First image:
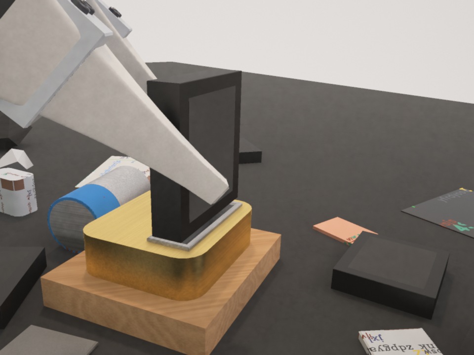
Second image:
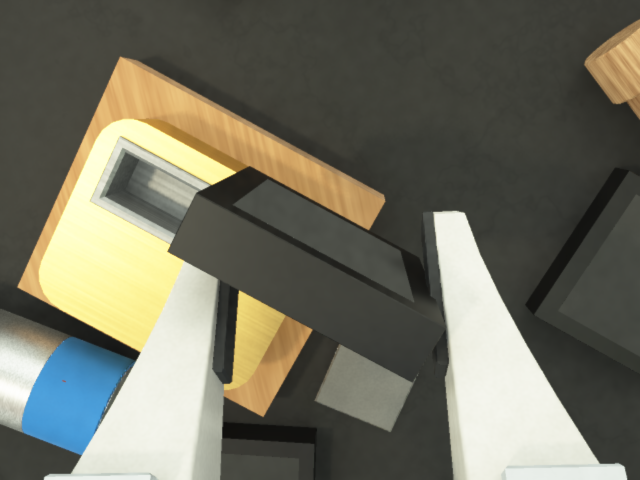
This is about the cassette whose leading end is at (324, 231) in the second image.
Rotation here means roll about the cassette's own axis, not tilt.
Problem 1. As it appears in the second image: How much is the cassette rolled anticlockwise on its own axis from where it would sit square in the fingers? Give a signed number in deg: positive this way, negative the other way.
-32

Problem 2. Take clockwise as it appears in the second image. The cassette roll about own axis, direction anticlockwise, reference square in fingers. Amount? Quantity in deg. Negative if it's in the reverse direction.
-32

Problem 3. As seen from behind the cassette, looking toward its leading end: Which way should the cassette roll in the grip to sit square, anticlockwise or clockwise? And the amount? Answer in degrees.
32° anticlockwise

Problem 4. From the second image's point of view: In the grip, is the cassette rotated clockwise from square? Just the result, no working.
yes
